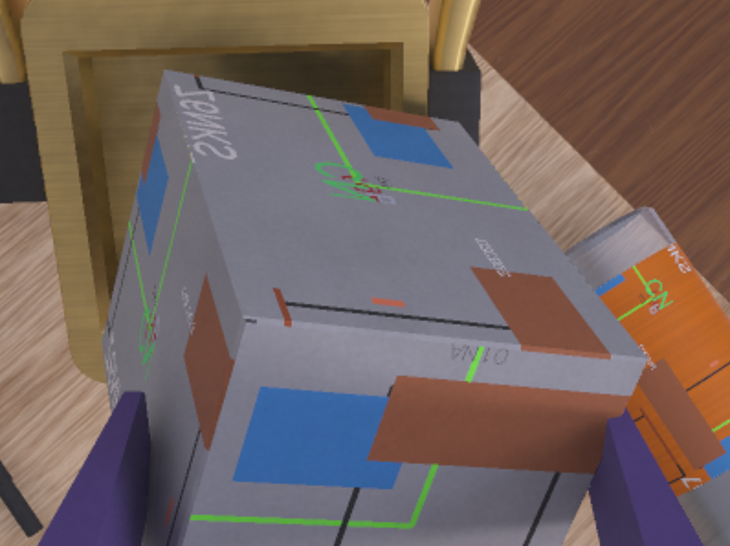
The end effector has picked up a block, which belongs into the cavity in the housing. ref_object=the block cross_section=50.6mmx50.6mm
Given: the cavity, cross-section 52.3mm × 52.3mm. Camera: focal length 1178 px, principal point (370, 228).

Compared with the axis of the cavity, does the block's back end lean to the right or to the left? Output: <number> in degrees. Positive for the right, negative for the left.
11
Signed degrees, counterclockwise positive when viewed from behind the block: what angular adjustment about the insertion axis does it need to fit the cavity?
+17
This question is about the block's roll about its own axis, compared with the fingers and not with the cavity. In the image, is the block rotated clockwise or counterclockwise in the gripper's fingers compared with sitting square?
clockwise
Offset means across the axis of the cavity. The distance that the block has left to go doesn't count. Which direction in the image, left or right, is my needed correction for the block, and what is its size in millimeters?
Left, 6.1 mm
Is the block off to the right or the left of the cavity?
It's off to the right.
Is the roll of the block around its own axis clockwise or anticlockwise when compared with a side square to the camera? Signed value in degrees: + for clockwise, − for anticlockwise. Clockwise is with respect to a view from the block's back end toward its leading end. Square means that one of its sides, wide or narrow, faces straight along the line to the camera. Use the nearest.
34
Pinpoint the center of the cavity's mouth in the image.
(243, 196)
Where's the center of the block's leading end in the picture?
(278, 231)
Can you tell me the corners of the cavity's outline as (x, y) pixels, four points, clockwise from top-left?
(75, 62), (391, 53), (389, 312), (110, 324)
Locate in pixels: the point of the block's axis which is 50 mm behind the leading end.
(352, 410)
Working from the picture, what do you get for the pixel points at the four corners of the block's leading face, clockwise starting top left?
(163, 68), (457, 121), (373, 365), (101, 340)
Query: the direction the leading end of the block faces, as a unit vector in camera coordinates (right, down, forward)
[-0.26, -0.48, 0.84]
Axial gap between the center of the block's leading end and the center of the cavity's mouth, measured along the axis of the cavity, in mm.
10.4 mm
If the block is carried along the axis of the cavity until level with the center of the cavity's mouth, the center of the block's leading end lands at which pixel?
(278, 202)
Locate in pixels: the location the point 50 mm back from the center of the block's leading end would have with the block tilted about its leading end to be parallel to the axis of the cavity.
(280, 416)
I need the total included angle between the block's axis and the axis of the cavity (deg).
11°
